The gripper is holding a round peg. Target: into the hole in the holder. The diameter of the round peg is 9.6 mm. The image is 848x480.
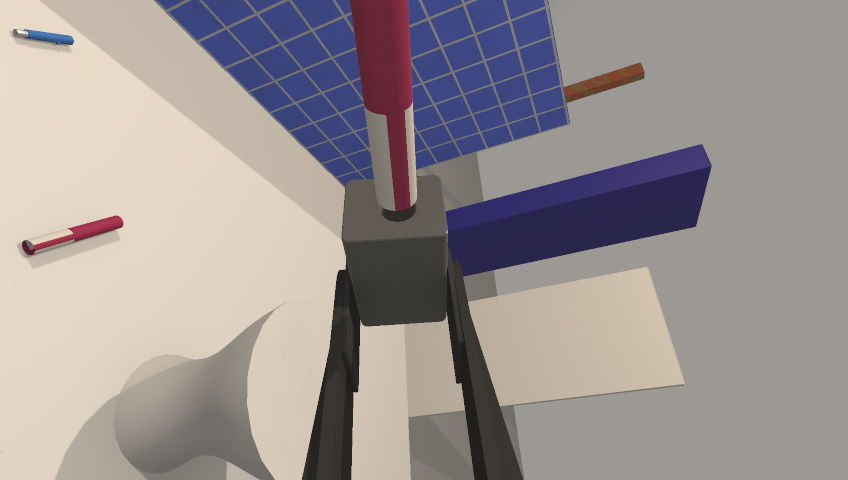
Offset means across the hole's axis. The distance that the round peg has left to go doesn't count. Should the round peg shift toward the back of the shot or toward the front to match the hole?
Toward the back
